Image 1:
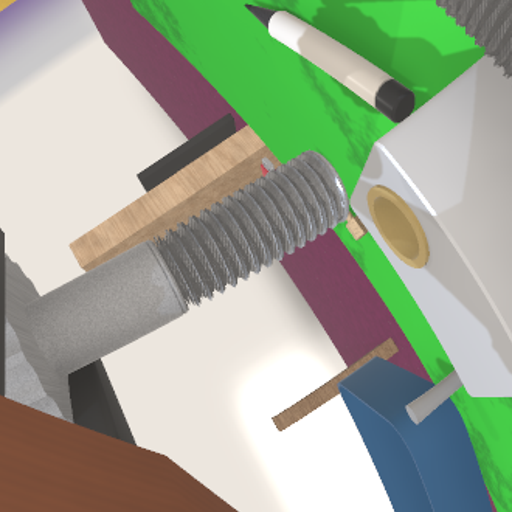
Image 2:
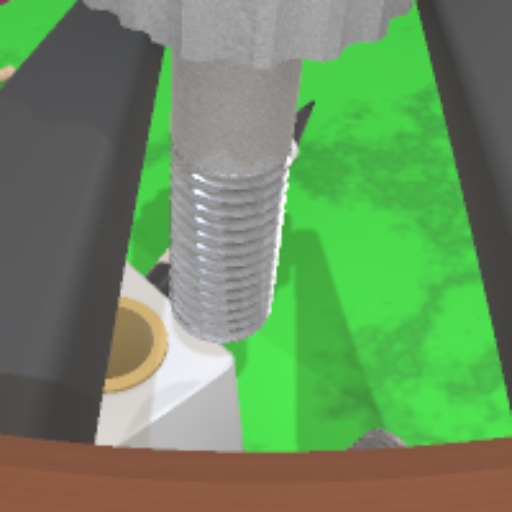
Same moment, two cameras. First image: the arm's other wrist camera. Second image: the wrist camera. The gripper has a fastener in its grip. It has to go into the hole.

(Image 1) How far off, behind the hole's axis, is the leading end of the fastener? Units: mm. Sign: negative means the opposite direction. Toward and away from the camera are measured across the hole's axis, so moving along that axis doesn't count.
-15.8
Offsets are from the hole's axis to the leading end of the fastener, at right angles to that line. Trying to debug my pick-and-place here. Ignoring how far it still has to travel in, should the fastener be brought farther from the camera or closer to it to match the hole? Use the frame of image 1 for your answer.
Farther
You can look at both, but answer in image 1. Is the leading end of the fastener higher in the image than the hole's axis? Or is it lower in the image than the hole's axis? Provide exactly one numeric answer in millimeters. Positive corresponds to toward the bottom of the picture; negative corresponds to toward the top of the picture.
-19.7
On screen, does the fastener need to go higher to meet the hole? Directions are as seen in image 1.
No
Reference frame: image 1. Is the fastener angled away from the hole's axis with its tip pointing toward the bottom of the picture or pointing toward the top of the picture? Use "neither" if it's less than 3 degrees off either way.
down
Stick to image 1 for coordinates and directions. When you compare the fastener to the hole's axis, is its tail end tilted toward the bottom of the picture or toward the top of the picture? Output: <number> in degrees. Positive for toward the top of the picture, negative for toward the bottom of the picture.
4
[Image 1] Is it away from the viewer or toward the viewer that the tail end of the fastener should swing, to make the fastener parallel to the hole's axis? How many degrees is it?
away, 5 degrees
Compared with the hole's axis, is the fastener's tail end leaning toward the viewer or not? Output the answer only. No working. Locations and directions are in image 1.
yes
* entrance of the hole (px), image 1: (395, 228)
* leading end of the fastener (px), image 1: (326, 185)
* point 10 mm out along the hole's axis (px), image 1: (370, 248)
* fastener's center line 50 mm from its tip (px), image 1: (150, 285)
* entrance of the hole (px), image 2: (106, 341)
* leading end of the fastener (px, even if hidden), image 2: (220, 305)
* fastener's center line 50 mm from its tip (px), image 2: (233, 116)
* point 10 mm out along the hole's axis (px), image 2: (98, 313)
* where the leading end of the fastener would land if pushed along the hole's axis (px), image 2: (225, 350)
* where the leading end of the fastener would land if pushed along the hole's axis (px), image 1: (372, 151)
